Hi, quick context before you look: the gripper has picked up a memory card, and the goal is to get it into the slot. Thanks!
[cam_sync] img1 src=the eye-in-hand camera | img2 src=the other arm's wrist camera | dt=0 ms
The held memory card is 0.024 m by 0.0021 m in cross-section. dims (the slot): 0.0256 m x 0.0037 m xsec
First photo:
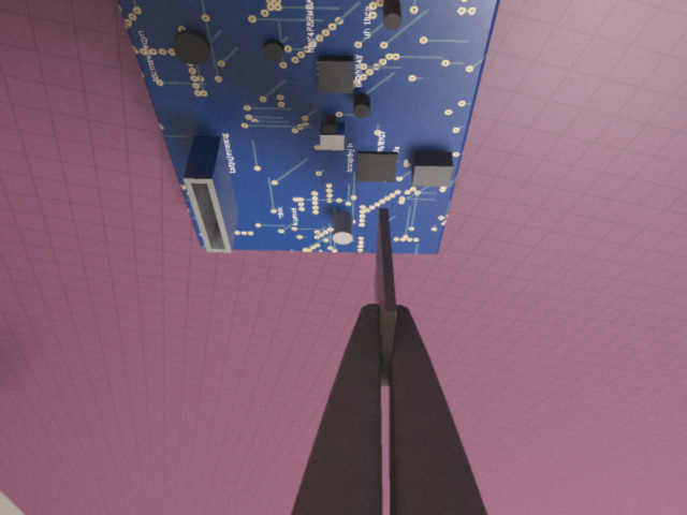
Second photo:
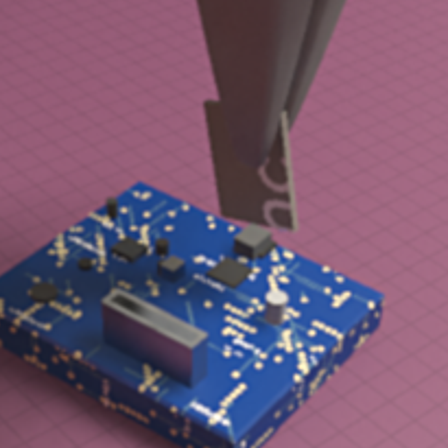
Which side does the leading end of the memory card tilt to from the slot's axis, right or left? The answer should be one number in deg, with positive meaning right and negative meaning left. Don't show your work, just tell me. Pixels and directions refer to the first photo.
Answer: 1

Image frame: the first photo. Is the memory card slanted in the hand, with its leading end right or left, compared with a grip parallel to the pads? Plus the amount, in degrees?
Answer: left, 1°

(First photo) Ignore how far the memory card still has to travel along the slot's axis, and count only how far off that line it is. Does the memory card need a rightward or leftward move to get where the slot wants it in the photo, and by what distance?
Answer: Leftward, 42.2 mm

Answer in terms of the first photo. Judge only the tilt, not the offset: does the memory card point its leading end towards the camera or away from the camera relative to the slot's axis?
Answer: away

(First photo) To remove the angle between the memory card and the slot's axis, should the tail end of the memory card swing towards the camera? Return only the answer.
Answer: no

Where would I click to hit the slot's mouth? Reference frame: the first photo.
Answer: (209, 218)

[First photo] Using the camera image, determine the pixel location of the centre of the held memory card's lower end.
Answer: (380, 247)

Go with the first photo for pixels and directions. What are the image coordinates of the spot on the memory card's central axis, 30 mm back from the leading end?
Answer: (386, 344)

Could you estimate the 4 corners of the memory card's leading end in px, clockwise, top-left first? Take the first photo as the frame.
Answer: (378, 207), (388, 207), (382, 282), (374, 282)

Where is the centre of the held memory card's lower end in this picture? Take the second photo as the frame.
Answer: (259, 223)

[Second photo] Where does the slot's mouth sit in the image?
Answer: (154, 317)

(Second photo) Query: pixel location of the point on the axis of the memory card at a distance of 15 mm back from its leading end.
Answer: (252, 170)

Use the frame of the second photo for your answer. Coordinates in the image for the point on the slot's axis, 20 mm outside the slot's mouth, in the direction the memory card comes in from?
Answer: (152, 251)

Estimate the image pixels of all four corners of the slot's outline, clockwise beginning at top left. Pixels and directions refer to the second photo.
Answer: (109, 300), (118, 293), (200, 334), (191, 342)

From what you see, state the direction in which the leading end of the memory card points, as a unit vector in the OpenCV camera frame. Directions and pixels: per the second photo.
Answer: [0.10, 0.77, 0.63]

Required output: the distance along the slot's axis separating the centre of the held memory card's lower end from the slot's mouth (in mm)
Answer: 5.9 mm

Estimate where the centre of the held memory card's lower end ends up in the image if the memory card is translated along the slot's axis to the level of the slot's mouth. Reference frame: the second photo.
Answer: (257, 242)

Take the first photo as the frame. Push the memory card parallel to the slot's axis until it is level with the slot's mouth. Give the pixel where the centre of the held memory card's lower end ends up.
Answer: (380, 227)

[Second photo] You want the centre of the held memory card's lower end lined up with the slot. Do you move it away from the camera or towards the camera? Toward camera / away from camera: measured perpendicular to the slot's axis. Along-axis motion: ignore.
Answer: towards
